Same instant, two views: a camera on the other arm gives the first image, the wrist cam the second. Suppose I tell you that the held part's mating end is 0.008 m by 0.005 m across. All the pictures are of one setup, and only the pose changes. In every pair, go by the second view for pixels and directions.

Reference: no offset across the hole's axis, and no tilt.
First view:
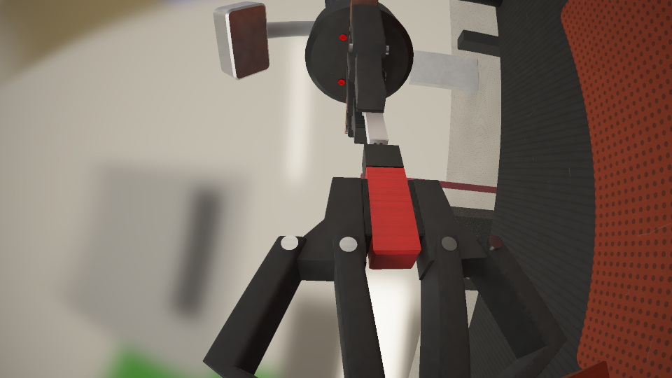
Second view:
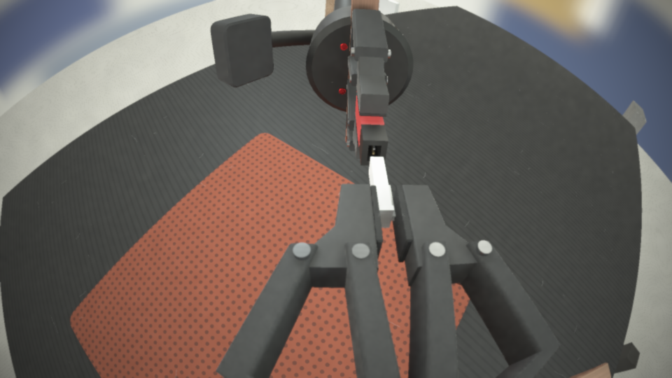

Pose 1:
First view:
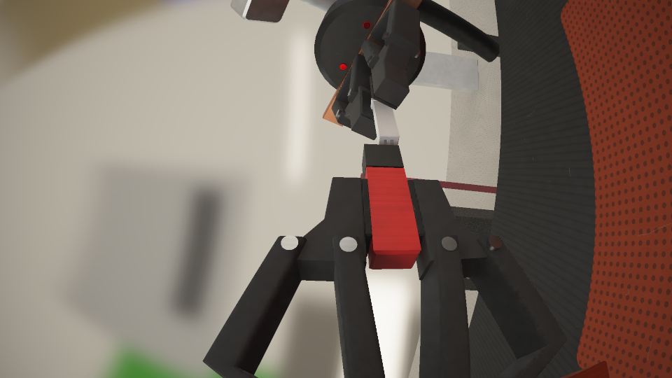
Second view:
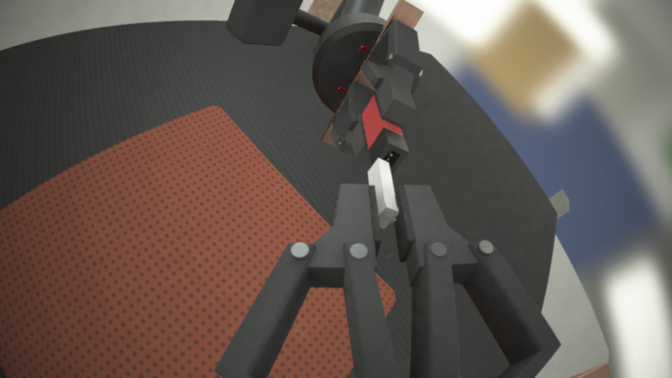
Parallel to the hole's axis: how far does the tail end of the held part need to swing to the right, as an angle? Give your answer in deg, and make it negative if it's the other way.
1.8
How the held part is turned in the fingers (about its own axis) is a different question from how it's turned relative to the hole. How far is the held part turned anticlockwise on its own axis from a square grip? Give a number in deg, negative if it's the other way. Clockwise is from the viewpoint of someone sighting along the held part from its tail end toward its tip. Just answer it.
-26.1
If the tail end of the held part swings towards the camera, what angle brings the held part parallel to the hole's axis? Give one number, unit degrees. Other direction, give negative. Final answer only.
-2.0
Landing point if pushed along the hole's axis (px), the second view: [377, 161]
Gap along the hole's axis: 4 mm

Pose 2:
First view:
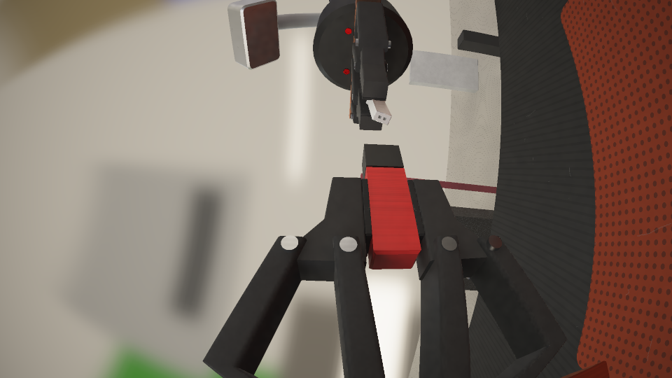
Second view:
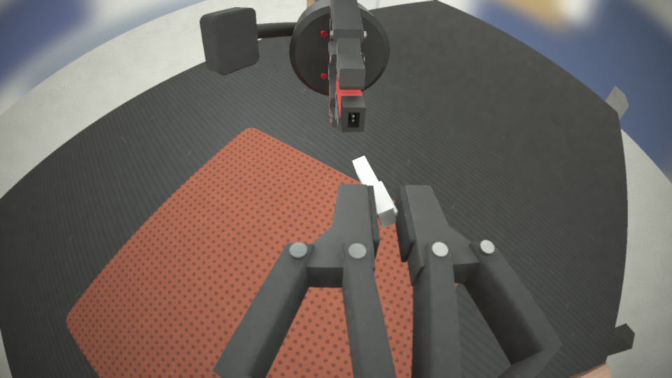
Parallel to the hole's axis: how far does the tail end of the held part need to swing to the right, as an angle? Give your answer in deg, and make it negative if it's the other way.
-12.0
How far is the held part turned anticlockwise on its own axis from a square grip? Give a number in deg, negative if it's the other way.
18.2
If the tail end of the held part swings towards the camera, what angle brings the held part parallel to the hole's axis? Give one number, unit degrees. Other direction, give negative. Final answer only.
3.1
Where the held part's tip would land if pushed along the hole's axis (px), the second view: [353, 127]
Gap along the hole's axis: 27 mm
